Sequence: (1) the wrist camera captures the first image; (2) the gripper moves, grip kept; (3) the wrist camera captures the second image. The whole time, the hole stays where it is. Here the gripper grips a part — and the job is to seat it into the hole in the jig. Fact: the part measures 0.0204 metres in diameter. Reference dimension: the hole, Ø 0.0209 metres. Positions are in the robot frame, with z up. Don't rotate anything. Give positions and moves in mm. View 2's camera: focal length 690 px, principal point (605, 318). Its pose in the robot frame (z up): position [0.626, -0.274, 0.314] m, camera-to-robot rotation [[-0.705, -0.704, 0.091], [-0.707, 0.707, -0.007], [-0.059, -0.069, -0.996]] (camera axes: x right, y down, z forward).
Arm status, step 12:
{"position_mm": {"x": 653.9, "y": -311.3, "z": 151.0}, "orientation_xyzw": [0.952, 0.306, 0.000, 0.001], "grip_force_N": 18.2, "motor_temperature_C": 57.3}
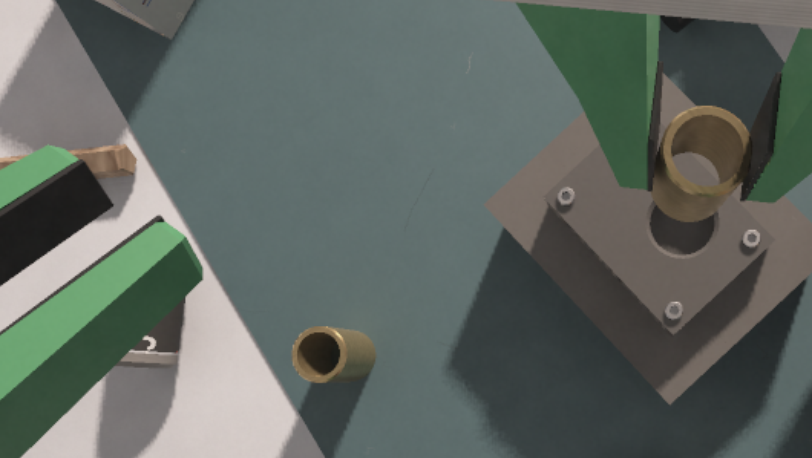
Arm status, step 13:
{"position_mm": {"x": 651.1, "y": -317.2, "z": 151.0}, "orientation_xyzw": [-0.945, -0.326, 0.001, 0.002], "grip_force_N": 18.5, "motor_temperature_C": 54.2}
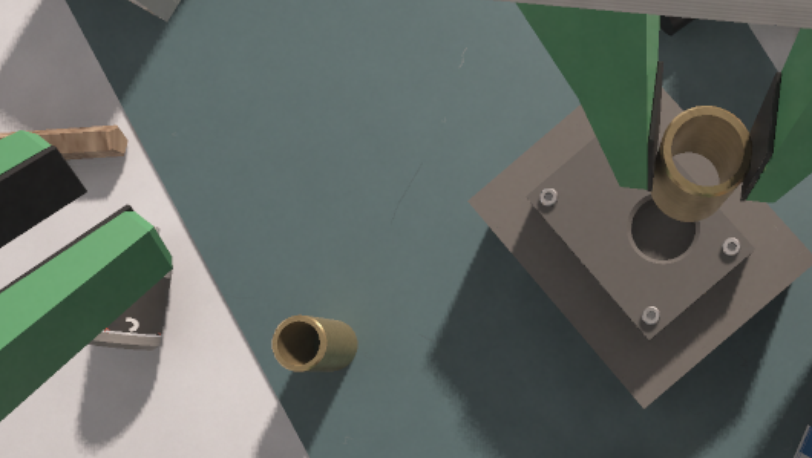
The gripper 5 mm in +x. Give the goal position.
{"x": 656.1, "y": -317.2, "z": 151.0}

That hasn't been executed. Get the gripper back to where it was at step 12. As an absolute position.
{"x": 653.9, "y": -311.3, "z": 151.0}

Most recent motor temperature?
54.2 C
